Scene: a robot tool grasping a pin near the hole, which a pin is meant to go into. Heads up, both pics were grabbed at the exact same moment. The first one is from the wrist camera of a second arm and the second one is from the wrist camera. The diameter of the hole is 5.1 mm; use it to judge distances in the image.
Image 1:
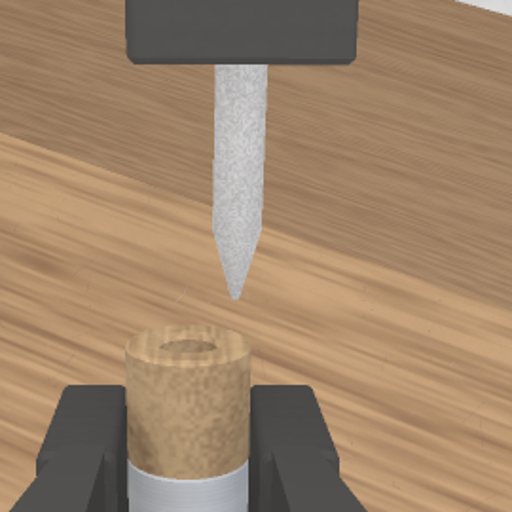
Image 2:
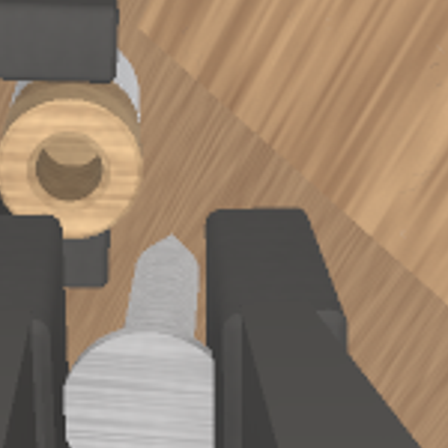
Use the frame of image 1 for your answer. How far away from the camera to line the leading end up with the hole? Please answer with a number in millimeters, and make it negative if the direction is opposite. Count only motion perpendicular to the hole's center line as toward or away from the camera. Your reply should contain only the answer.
-8

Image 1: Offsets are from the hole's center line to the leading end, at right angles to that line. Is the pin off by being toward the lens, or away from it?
Away from the lens, 8 mm.

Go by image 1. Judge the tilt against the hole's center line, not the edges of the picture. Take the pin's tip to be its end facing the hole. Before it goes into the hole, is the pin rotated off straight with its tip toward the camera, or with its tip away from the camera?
It's rotated with its tip away from the camera.

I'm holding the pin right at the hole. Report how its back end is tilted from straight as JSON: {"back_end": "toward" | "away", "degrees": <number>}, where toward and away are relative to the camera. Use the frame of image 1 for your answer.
{"back_end": "toward", "degrees": 5}

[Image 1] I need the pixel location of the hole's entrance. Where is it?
[188, 341]

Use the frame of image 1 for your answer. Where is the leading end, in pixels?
[234, 298]

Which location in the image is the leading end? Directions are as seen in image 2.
[171, 239]

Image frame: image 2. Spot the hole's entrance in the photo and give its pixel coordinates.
[68, 171]

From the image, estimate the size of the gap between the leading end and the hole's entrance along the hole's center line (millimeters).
2

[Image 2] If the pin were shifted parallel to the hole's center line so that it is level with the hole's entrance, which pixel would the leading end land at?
[171, 231]

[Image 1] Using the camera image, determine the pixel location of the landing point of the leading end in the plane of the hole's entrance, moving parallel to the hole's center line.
[234, 316]

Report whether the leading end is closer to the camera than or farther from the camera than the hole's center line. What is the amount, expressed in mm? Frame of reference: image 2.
5 mm farther

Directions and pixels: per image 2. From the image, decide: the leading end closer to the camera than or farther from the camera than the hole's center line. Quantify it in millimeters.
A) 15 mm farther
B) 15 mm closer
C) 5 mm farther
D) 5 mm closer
C
